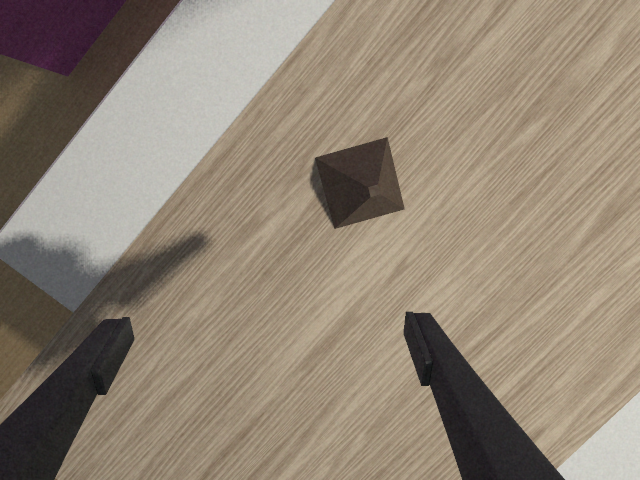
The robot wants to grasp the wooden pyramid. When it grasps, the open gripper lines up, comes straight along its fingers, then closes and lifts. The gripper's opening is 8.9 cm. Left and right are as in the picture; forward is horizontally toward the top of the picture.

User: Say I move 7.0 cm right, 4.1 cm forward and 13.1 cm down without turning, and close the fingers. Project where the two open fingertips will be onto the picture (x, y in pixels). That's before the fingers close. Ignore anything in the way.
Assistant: (324, 177) and (469, 176)

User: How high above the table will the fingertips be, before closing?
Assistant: 3.8 cm

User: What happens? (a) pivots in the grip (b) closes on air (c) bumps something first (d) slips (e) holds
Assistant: e

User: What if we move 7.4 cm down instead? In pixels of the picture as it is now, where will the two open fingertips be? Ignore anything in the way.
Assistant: (188, 269) and (369, 266)

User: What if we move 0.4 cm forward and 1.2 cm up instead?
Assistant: (116, 331) and (414, 324)
